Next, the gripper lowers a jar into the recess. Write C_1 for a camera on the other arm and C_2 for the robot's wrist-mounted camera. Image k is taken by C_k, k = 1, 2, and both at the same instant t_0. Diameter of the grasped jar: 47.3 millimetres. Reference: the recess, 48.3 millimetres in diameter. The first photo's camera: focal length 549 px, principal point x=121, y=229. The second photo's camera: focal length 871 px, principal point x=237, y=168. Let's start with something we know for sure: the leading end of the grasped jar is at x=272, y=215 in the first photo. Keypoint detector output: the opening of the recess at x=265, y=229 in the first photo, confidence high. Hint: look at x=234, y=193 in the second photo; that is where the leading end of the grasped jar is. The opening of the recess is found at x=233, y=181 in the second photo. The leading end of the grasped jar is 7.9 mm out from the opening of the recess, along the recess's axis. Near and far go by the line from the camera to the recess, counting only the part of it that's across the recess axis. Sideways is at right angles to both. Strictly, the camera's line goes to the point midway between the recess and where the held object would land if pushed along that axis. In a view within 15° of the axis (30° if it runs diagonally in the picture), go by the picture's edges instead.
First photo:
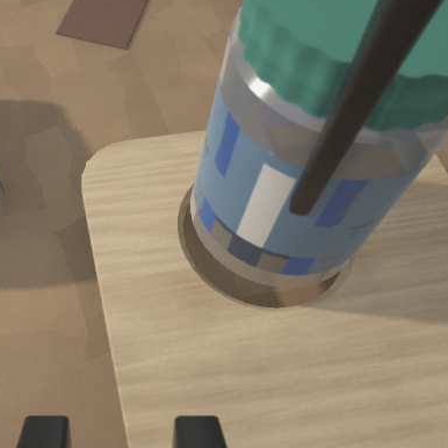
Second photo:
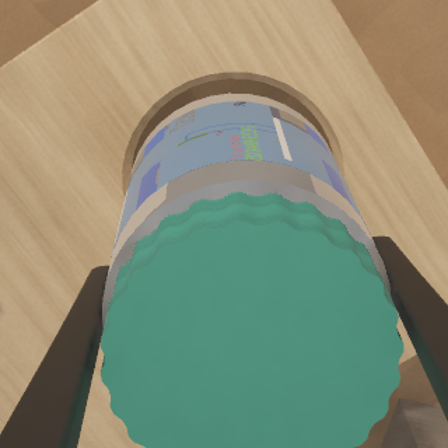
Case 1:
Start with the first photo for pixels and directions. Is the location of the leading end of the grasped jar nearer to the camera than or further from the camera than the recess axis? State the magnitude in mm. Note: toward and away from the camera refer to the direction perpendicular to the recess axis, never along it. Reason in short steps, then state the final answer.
The first photo: leading end at x=272, y=215, recess at x=265, y=229
The second photo: leading end at x=234, y=193, recess at x=233, y=181
Let g be the gap along the axis, d the offset away from the first photo's camera, and s the offset to the right in the first photo
s ≈ 0.0 mm
In the first photo it looks 4.5 mm out along the axis: 0.58 g + 0.81 d = 4.5
In the second photo it looks -0.1 mm across the axis (right is positive): 0.98 d - 0.21 s = -0.1
Solving: g = 7.9 mm, d = -0.1 mm
=> 0.1 mm nearer
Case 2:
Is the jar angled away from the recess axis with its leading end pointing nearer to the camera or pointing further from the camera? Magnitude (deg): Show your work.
If it were straight, the jar would be seen about 37° from end-on
It's seen about 37° from end-on
Its back end leans 37 - 37 = 0°
=> 0 degrees
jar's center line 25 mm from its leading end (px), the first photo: x=299, y=159
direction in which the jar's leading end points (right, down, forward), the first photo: [-0.03, 0.53, 0.85]
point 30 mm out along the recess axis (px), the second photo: x=239, y=230
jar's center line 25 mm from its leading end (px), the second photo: x=239, y=236
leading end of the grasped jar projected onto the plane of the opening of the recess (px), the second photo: x=233, y=181
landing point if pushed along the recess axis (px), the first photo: x=265, y=230
